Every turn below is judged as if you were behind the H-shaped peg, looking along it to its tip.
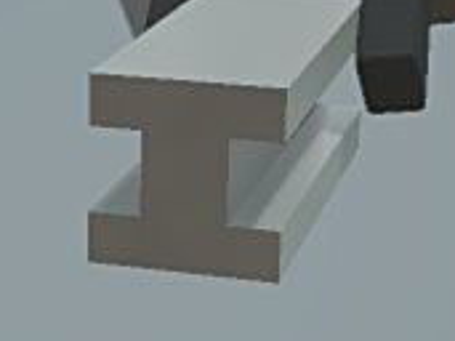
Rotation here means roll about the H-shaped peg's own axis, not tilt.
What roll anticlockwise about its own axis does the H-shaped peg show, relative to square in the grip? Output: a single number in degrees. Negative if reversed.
9
